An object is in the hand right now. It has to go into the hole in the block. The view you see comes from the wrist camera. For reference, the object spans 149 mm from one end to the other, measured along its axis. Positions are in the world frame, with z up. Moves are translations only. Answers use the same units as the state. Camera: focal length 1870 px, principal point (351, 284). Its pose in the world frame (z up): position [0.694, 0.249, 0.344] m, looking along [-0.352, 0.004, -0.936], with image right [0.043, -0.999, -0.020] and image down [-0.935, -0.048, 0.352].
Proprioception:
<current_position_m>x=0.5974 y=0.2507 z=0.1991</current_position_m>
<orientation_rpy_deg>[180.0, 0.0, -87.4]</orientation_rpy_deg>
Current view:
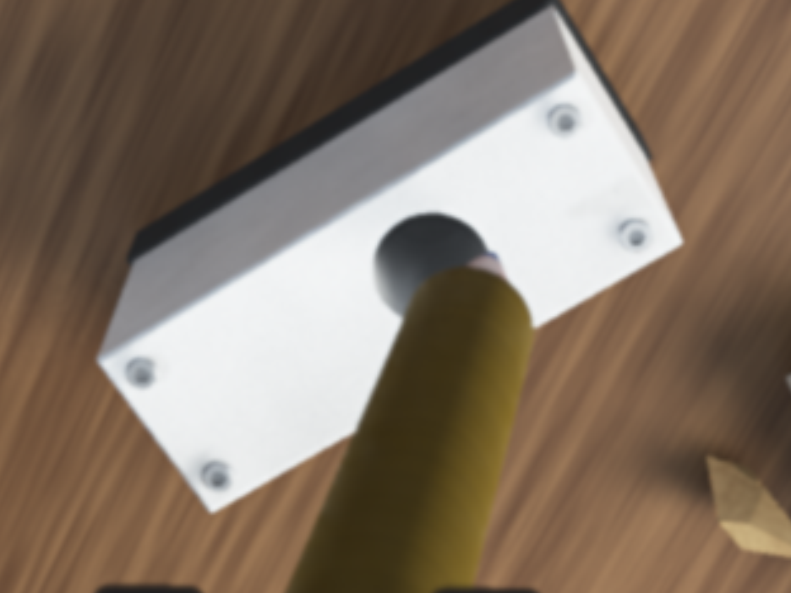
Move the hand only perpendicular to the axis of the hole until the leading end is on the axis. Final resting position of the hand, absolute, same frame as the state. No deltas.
x=0.5913 y=0.2595 z=0.1991
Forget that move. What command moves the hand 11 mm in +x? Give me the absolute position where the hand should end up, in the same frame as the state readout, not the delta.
x=0.6084 y=0.2507 z=0.1991
